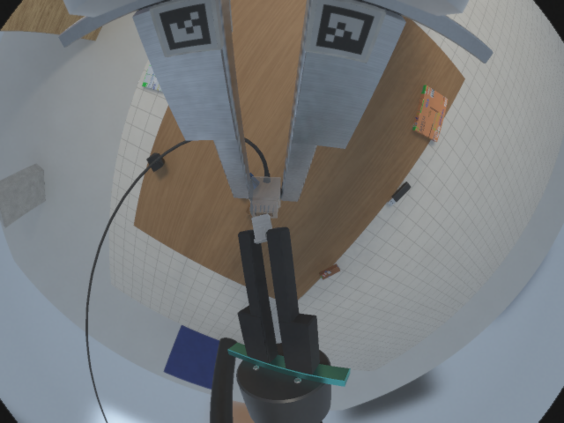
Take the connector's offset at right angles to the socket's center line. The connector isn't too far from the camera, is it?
No, it isn't.
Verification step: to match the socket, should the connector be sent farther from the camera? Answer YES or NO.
YES
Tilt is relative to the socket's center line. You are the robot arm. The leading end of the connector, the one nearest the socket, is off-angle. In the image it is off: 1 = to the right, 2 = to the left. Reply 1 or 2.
2
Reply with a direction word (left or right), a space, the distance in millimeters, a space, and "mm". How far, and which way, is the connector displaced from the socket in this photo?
left 1.9 mm
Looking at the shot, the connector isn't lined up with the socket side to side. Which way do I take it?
Right
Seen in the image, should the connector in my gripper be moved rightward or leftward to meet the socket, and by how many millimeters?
Rightward, 1.9 mm
